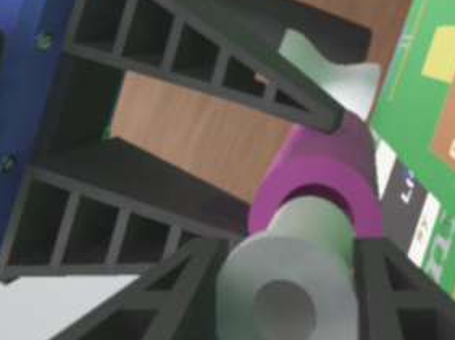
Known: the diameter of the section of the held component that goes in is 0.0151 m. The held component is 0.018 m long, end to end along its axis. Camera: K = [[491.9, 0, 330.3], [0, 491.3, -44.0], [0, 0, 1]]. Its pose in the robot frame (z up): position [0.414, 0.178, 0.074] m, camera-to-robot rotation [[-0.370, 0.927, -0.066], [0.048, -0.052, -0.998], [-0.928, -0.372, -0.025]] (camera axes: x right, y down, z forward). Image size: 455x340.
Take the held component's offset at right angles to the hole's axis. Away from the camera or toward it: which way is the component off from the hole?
toward
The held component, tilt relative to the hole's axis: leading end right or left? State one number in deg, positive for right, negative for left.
5
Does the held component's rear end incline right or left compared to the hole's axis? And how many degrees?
5° left
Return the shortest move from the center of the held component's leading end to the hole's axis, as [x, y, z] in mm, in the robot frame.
[7.1, 0.1, -1.1]
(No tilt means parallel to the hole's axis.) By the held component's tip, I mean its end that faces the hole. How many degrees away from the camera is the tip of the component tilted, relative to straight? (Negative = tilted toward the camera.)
-4°
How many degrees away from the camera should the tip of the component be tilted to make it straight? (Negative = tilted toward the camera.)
4°
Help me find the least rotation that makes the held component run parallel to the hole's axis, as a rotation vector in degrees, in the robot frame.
[-4, -1, 5]
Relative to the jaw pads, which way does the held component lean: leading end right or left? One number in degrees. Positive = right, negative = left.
10
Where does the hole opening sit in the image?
(314, 225)
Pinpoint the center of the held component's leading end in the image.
(311, 241)
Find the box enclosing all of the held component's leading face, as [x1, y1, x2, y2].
[269, 196, 355, 287]
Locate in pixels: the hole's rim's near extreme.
(323, 184)
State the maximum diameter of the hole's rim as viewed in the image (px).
85
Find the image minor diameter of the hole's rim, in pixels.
80
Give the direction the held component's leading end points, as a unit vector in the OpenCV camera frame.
[0.16, 0.04, 0.99]
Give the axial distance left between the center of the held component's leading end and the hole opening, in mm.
23
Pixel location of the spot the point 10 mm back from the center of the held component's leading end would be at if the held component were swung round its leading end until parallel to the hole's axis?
(304, 273)
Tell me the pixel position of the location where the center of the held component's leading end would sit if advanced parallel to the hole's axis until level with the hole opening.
(322, 191)
